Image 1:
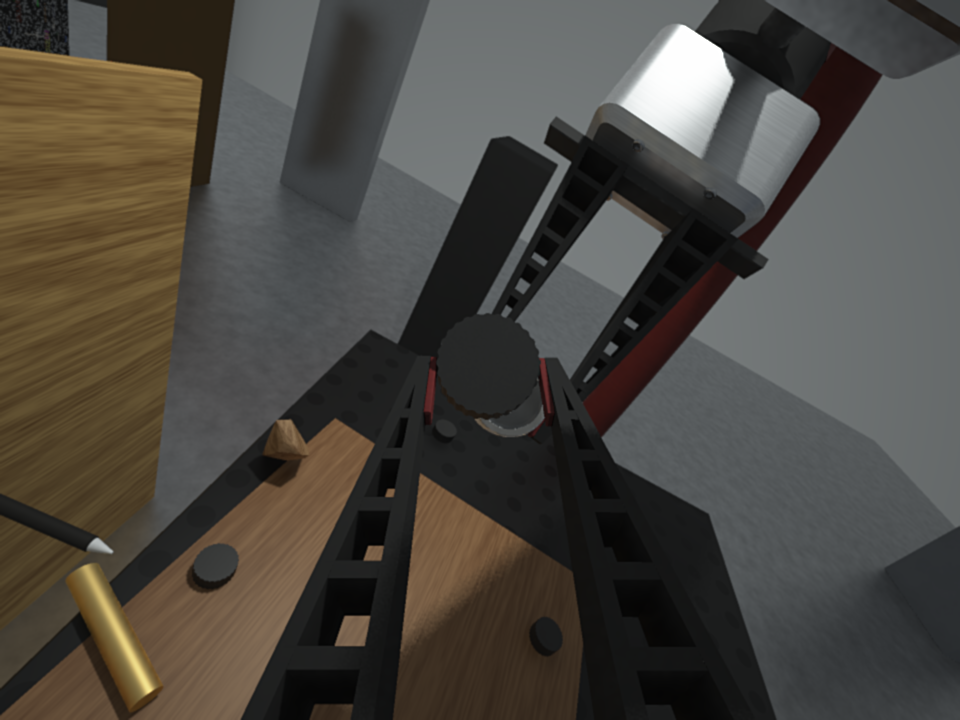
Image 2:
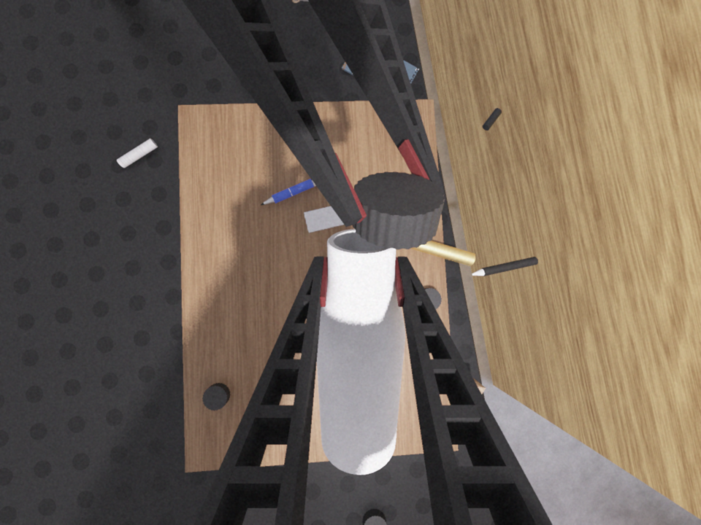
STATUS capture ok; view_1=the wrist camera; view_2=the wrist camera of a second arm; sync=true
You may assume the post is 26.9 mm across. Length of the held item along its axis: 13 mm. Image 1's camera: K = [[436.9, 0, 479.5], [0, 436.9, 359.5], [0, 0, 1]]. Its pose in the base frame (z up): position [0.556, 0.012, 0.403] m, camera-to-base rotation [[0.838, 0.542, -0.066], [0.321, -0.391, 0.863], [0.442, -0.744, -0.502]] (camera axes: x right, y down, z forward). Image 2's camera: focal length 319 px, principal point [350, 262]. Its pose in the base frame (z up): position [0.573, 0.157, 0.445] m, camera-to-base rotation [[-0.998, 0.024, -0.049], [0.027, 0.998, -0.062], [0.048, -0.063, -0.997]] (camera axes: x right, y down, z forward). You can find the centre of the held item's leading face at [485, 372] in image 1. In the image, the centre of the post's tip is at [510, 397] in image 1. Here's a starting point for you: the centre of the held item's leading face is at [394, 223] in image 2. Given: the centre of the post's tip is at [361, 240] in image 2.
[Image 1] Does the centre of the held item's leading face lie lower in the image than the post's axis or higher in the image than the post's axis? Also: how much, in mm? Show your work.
Leading end at [485, 372], post at [510, 397]
Gap along the axis ≈ 7.6 mm
Pushed straight on, it lands at [486, 372]
Its miss has a component of 25.6 px toward the top of the picture
Scale that way ≈ 2.89 px/mm
Offset = 25.6 / 2.89 = 8.9 mm
Final answer: higher, 8.9 mm
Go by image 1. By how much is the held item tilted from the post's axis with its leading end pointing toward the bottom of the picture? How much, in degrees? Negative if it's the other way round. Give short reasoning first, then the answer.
Leading end at [485, 372]
10 mm back along its center line: [488, 364]
If it were straight, that would be at [483, 372]
The difference has a component of 7.3 px toward the top of the picture
At about 3.25 px/mm, that's 7.3 / 3.25 = 2.2 mm
Its back end leans asin(2.2 / 10) = 13° that way, so its leading end points toward the bottom of the picture
Final answer: 13
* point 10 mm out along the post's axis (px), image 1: [511, 399]
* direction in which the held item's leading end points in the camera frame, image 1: [-0.07, 0.25, 0.97]
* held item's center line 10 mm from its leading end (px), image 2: [397, 199]
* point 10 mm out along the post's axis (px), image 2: [362, 215]
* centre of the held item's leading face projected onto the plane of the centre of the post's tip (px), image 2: [393, 242]
